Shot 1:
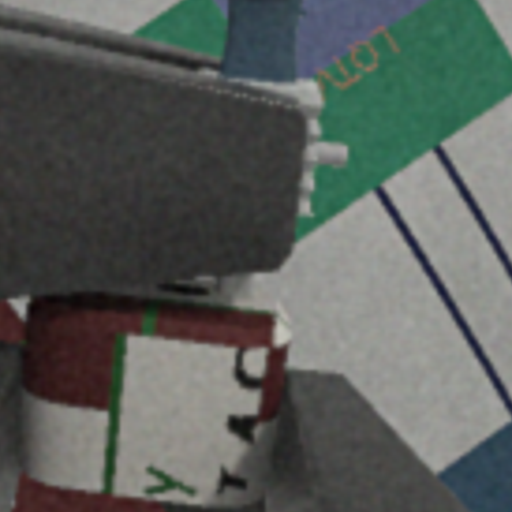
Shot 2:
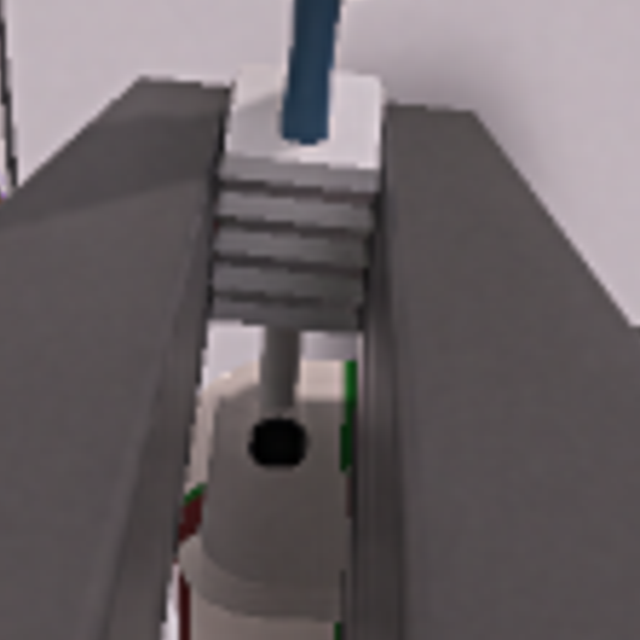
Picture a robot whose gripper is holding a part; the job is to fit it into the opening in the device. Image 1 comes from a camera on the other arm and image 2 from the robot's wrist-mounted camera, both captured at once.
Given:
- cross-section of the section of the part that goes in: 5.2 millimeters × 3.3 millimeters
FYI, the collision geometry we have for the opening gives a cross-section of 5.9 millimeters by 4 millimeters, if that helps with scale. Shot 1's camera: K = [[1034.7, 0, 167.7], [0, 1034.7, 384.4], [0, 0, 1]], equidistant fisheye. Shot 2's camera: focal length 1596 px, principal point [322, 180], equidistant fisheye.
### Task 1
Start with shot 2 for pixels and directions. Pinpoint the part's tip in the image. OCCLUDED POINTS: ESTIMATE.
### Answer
[277, 391]
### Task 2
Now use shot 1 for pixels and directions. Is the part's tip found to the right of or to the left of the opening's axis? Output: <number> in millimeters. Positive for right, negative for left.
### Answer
6.3
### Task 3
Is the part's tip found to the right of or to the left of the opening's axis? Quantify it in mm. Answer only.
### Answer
6.3 mm right
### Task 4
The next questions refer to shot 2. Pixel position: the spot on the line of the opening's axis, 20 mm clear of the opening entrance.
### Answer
[287, 225]
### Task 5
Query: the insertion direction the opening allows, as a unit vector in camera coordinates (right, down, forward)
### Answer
[-0.05, 0.87, 0.50]
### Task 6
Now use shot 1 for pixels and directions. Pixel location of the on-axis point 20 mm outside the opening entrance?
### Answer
[202, 125]
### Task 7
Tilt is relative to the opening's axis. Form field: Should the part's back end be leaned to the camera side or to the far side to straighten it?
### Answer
The back end should be leaned 2.8° to the far side.
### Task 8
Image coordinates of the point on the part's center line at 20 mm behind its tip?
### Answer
[252, 130]
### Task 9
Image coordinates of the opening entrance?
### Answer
[183, 289]
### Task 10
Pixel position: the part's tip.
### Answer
[235, 292]
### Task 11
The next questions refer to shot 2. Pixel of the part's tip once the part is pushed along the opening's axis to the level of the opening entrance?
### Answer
[277, 394]
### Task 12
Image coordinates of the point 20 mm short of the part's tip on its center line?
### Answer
[298, 182]
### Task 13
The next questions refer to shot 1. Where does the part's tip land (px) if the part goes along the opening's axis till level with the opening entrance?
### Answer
[235, 294]
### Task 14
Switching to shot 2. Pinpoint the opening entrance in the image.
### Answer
[278, 442]
